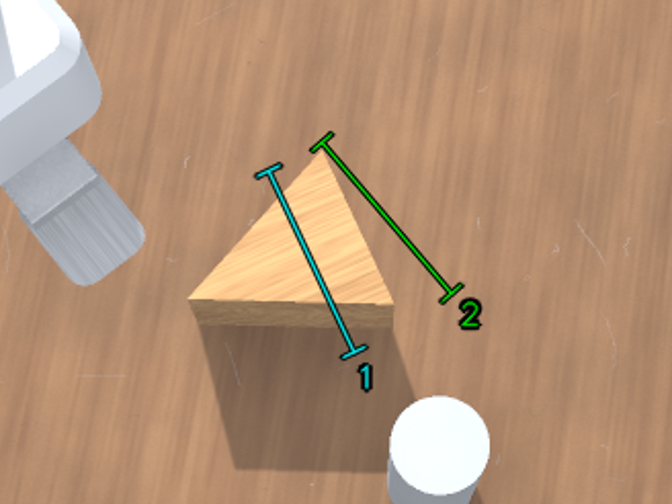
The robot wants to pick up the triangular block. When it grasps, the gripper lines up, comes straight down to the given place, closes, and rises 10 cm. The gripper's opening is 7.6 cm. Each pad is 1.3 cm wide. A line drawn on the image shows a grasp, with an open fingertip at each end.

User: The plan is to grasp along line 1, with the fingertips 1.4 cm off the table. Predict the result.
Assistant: It's held firmly, and lifts cleanly.
